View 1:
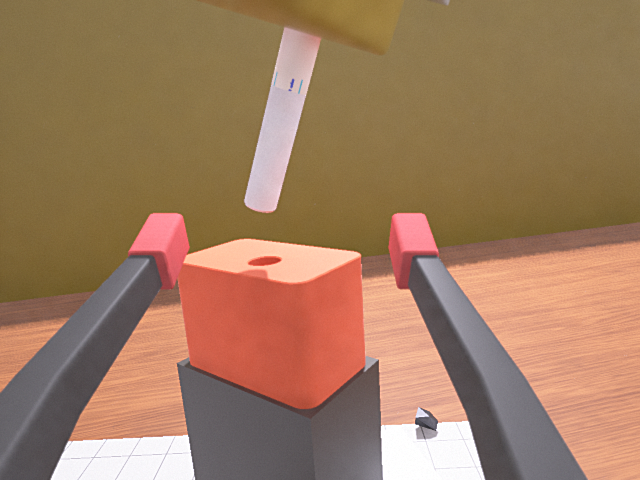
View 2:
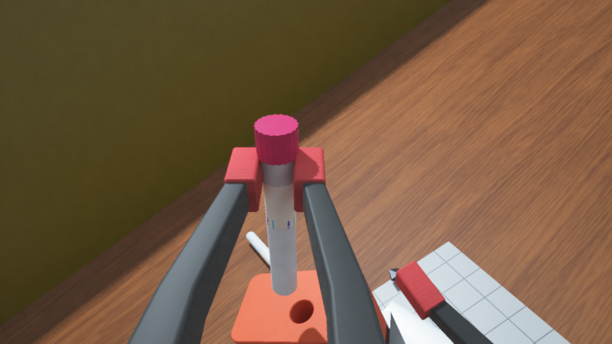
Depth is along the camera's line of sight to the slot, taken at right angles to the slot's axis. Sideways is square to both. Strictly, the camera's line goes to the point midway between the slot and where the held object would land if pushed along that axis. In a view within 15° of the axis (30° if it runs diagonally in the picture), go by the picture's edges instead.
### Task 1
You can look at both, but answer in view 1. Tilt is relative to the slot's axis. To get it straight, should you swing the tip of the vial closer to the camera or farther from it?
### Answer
closer

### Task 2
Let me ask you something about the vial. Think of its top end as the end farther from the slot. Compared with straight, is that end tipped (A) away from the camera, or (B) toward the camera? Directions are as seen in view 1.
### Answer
B

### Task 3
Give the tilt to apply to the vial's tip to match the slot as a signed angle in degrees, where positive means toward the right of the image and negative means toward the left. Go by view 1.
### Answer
+18°

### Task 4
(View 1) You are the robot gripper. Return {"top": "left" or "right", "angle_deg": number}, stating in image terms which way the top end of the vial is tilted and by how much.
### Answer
{"top": "right", "angle_deg": 18}
